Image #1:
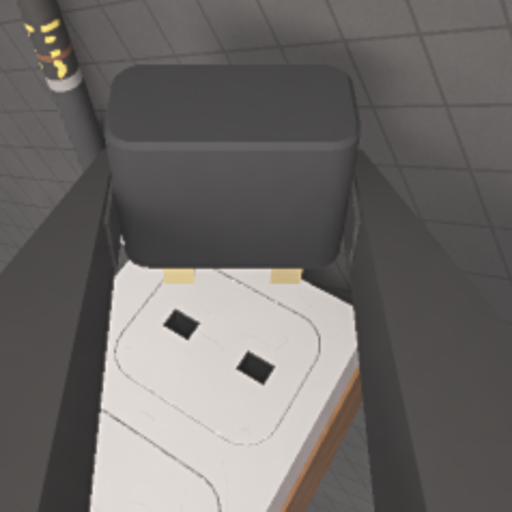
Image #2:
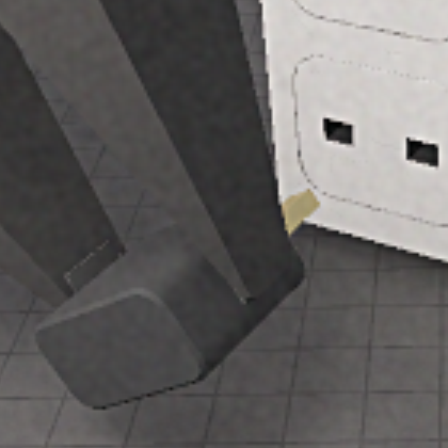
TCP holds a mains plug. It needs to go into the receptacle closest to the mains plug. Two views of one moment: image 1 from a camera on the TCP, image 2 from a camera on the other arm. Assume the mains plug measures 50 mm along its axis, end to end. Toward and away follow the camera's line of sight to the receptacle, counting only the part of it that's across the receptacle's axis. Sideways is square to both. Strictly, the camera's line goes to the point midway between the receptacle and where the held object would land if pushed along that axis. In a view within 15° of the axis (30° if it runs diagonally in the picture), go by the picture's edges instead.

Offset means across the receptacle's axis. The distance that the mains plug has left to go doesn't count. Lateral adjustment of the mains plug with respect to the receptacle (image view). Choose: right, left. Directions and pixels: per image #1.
Left

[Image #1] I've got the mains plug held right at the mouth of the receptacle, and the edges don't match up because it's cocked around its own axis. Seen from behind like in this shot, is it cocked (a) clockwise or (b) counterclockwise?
b

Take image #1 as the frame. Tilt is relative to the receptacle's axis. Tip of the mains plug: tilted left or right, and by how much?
Left by 2°

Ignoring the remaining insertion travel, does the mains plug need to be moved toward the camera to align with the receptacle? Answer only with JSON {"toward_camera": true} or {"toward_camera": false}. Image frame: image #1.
{"toward_camera": false}

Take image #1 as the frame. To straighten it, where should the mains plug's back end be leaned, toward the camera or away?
It should be leaned toward the camera.
